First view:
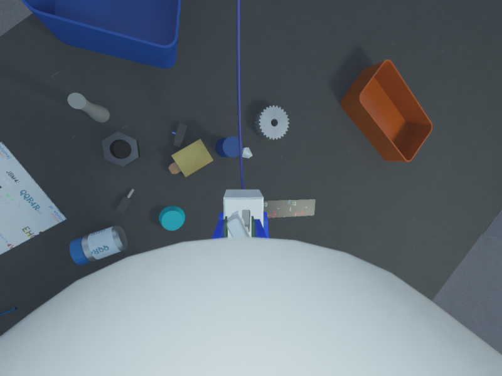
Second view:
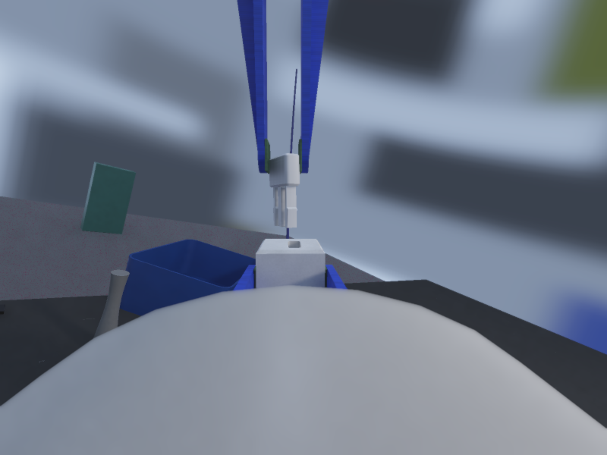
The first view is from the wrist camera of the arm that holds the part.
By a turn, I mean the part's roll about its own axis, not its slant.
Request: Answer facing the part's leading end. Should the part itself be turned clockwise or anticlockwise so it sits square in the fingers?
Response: anticlockwise
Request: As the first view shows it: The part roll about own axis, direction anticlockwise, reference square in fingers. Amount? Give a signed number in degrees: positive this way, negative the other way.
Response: 27.0
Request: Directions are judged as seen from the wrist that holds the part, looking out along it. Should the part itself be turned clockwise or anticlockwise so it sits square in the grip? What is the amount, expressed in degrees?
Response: clockwise, 27.0 degrees
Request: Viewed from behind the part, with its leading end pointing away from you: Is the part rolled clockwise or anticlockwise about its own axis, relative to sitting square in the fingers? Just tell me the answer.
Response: anticlockwise
